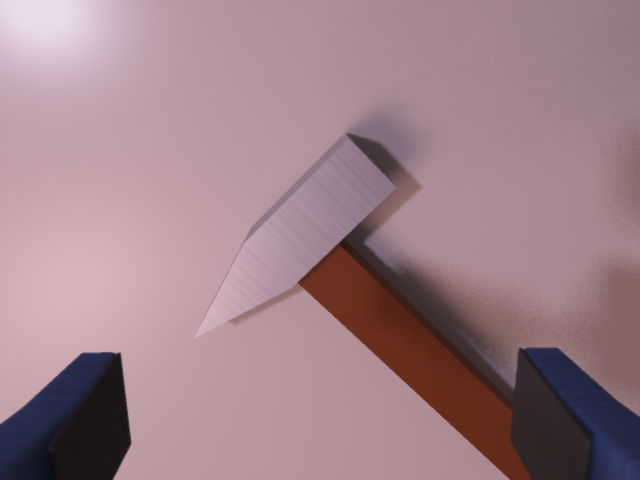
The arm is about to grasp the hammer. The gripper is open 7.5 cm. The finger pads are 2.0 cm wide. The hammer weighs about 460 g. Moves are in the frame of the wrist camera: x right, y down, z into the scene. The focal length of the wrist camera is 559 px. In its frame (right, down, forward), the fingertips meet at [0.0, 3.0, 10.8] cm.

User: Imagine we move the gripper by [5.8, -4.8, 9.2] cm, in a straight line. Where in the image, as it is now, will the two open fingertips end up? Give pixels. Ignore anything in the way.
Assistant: [376, 191] and [585, 188]

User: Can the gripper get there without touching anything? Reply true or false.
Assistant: true
